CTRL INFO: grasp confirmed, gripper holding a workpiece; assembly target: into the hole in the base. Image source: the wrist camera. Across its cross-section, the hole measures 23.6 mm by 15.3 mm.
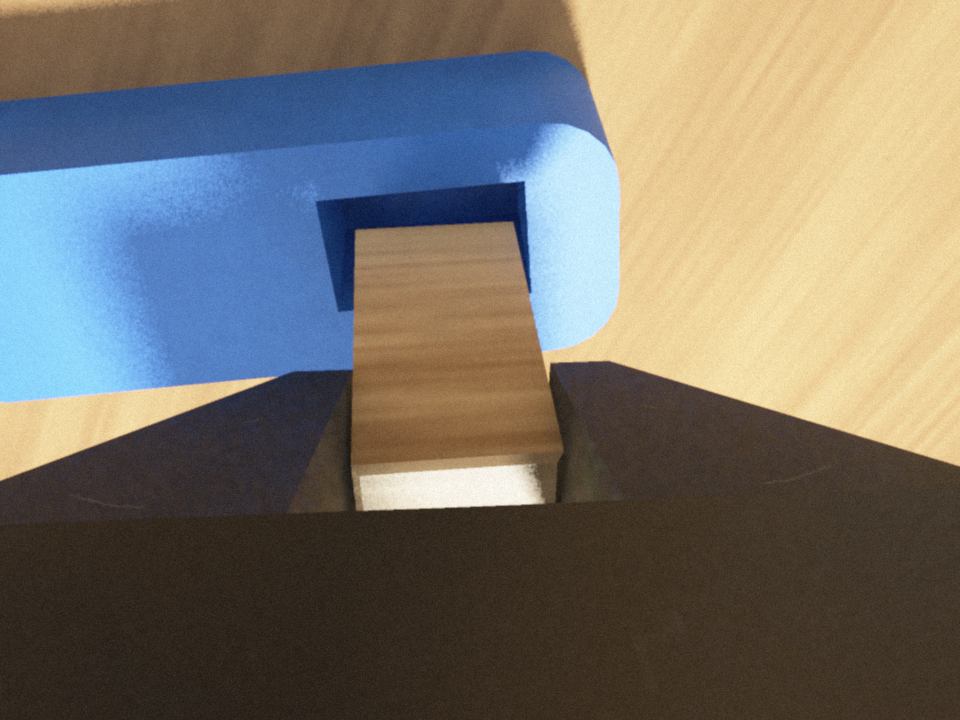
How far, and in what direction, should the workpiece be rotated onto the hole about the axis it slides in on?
4 degrees counterclockwise
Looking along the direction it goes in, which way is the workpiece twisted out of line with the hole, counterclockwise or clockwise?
It's twisted 4° clockwise out of line.
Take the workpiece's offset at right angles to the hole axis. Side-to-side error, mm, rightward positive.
0.9 mm
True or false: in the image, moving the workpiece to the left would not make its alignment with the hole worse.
True
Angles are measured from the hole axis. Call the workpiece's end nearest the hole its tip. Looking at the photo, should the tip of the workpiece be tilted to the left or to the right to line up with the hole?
To the right.
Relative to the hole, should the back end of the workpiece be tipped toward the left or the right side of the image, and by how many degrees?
Toward the left side, 2 degrees
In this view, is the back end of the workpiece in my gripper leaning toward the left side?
No
